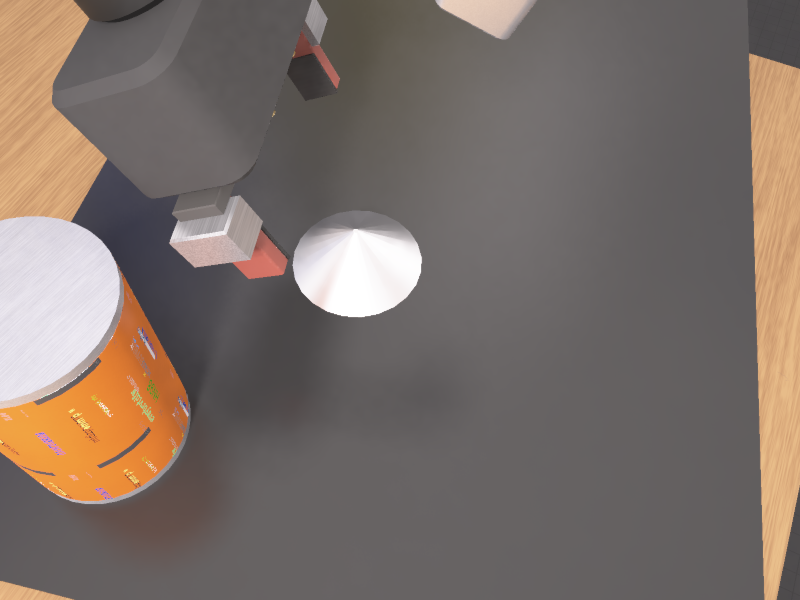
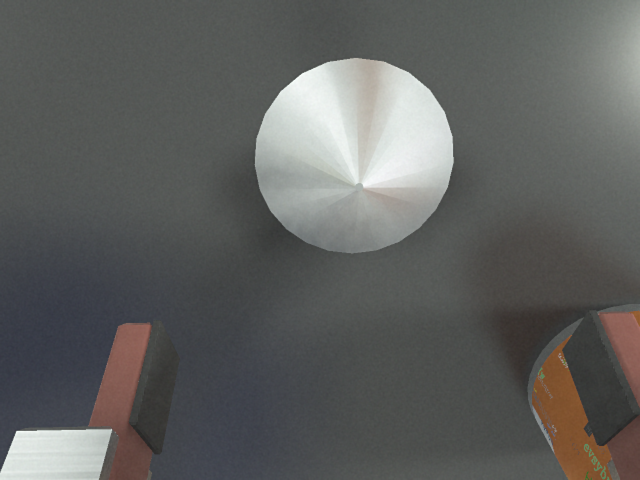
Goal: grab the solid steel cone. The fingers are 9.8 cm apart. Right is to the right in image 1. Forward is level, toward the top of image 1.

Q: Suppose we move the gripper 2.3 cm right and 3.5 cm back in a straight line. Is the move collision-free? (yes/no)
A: yes
